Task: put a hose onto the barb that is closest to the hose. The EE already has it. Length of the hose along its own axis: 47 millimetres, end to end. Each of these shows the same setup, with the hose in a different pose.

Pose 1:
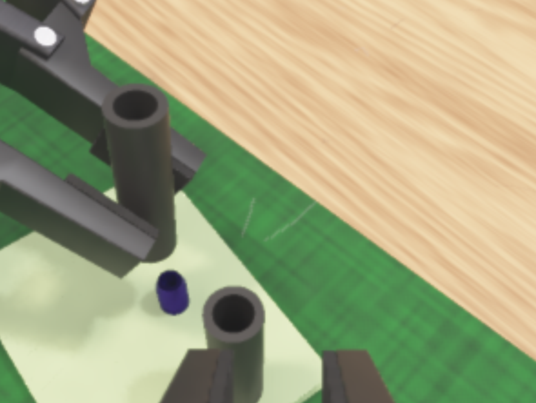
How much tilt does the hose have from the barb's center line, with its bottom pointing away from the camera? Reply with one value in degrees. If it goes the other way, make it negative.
-5

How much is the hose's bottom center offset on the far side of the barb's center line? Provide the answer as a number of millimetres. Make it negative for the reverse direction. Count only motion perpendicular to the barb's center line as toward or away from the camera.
3

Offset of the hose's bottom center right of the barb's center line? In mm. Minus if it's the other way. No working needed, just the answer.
-3
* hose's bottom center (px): (150, 242)
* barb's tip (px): (169, 280)
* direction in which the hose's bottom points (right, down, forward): [-0.06, 0.61, 0.79]

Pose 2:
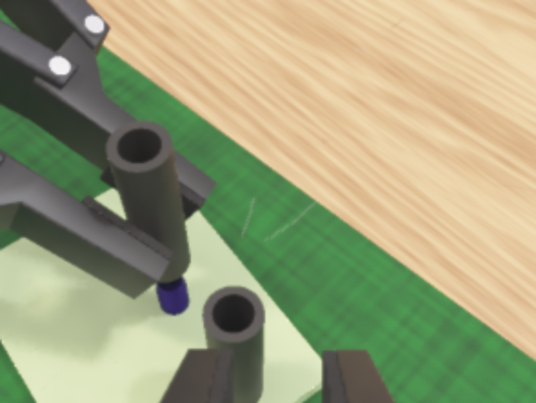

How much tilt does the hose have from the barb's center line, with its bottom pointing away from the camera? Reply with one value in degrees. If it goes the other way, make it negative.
0

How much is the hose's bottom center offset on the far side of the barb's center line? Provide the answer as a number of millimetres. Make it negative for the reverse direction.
0

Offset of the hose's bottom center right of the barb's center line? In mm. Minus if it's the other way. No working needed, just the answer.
0
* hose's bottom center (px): (165, 260)
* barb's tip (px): (169, 280)
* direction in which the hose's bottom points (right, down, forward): [0.00, 0.53, 0.85]

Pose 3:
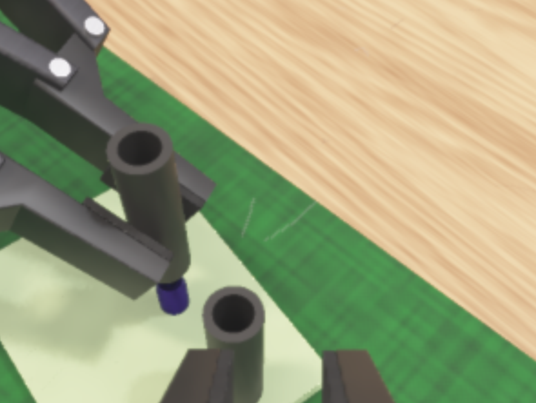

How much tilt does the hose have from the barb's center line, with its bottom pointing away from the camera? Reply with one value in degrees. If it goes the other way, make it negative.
0

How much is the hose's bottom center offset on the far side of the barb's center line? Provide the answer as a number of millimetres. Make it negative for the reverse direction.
0

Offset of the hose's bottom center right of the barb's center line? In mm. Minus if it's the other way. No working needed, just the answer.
0
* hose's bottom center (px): (165, 261)
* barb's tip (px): (169, 280)
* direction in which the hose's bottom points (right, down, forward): [0.00, 0.52, 0.85]

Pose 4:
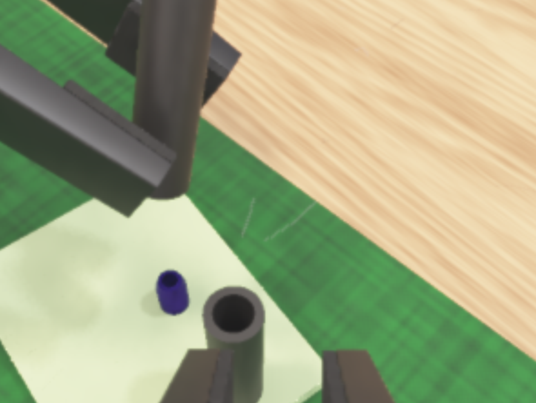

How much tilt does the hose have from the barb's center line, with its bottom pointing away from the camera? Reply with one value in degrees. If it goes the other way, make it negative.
-18

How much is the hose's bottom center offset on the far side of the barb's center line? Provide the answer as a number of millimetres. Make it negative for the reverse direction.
-2

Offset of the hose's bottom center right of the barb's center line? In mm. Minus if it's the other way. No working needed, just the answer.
2
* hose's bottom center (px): (158, 183)
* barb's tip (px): (169, 280)
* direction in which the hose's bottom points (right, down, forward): [-0.18, 0.78, 0.60]

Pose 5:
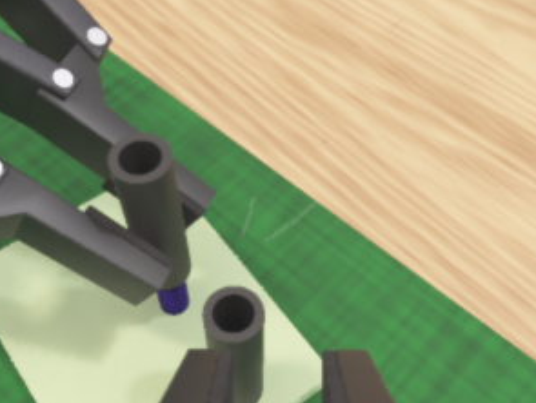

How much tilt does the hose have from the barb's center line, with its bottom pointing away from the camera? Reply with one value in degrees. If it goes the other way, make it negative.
0

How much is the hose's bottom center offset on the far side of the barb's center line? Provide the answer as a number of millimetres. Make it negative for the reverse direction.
0

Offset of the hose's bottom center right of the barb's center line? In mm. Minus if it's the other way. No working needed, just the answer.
0
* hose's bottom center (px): (166, 267)
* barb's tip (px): (169, 280)
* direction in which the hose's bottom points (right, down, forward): [0.00, 0.53, 0.85]
